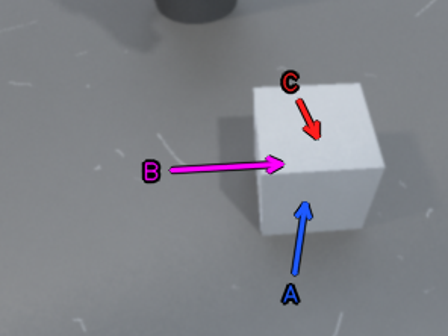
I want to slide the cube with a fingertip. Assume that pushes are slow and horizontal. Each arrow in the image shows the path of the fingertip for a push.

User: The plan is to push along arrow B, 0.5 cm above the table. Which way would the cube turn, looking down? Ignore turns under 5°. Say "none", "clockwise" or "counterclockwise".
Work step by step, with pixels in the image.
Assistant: The push goes from (172, 170) to (281, 164).
In the image, it goes mostly right.
The center of mass is at (309, 161). Projected to the push's height, it's at (306, 185).
The push's line passes above the center of mass.
Pushing right, above the center of mass, turns it clockwise.
Answer: clockwise
